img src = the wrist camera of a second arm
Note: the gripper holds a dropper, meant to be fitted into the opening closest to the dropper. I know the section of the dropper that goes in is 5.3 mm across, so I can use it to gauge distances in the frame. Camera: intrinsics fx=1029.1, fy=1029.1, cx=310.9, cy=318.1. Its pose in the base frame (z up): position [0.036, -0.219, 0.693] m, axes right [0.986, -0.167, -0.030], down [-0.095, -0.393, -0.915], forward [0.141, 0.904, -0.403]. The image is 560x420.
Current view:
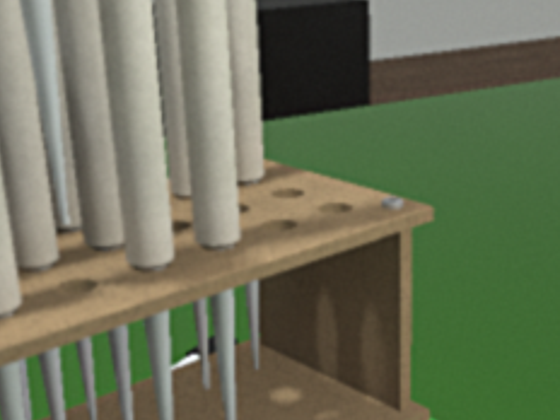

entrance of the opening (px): [76, 286]
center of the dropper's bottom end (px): [65, 223]
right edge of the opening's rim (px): [97, 283]
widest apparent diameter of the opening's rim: 43 px
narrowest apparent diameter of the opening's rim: 15 px
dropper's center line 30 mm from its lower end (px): [38, 24]
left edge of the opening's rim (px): [55, 288]
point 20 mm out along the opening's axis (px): [60, 163]
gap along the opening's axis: 10.6 mm
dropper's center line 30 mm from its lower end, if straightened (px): [38, 22]
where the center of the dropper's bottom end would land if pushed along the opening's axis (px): [73, 287]

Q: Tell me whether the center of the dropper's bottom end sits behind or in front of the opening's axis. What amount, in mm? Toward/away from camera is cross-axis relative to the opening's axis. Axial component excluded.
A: in front, 0.5 mm

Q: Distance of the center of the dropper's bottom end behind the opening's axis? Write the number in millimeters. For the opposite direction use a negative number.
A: -0.5

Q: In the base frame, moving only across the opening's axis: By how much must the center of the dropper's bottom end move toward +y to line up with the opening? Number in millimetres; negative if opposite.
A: 0.6

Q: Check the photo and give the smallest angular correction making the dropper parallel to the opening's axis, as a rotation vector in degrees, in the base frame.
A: [-2, 0, 0]

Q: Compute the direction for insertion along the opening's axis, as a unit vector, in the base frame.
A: [0.00, 0.00, -1.00]

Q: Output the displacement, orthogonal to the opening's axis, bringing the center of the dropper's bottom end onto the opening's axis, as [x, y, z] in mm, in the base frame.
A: [0.4, 0.6, 0.0]
